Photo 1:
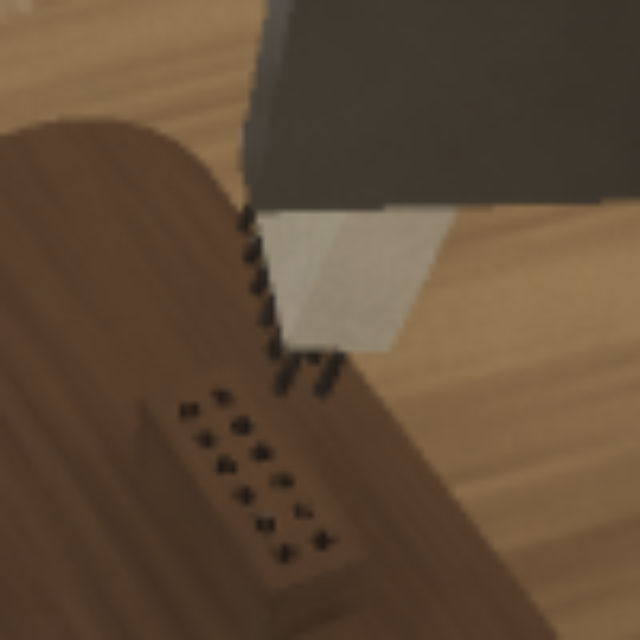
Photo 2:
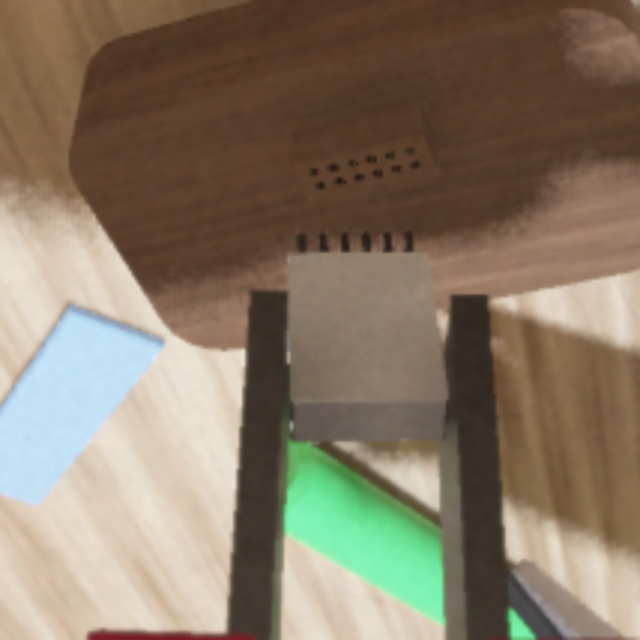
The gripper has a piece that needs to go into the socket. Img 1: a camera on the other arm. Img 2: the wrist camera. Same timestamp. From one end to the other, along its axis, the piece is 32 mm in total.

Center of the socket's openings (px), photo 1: [253, 473]
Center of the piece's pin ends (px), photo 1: [281, 308]
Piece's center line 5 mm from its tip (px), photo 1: [306, 252]
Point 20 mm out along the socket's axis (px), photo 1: [282, 251]
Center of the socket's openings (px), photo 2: [365, 169]
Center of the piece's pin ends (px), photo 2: [355, 244]
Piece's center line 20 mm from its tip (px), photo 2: [363, 350]
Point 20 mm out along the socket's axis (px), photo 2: [364, 287]
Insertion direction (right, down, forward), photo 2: [0.02, -0.79, 0.62]
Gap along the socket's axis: 13.8 mm
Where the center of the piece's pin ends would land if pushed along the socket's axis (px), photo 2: [355, 164]
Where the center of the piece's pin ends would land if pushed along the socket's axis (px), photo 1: [262, 457]
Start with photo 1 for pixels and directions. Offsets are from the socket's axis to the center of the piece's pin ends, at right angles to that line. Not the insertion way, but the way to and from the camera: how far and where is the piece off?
1.4 mm too far from the camera
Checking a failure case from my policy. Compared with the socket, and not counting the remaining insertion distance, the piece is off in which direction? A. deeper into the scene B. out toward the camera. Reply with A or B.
A
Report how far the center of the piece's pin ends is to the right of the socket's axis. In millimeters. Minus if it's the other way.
0.4
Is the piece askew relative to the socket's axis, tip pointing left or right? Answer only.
Left
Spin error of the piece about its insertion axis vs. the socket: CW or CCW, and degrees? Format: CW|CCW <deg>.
CW 19.0
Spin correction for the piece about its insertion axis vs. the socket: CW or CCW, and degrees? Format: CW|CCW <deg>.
CCW 19.0
